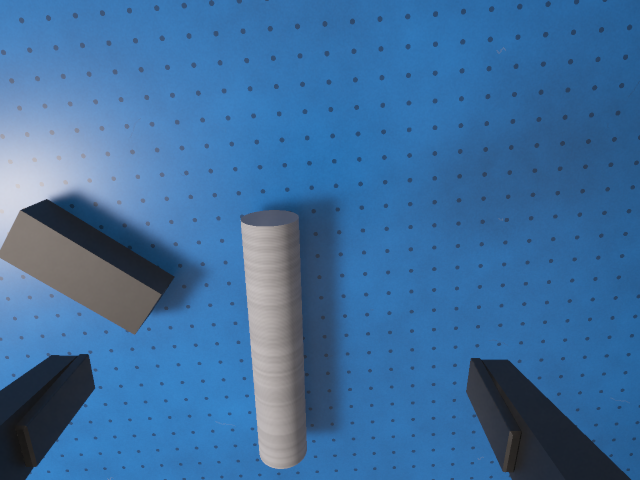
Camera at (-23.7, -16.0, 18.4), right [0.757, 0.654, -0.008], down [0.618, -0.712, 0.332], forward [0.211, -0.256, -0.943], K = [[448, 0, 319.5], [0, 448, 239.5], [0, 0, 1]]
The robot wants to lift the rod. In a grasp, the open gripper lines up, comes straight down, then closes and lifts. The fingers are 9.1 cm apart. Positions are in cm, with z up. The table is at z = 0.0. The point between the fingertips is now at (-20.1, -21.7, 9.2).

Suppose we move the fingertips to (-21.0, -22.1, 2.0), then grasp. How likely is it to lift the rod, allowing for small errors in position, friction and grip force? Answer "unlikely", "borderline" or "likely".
unlikely

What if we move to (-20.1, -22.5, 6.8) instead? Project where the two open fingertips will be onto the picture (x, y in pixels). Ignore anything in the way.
(118, 339) and (424, 341)
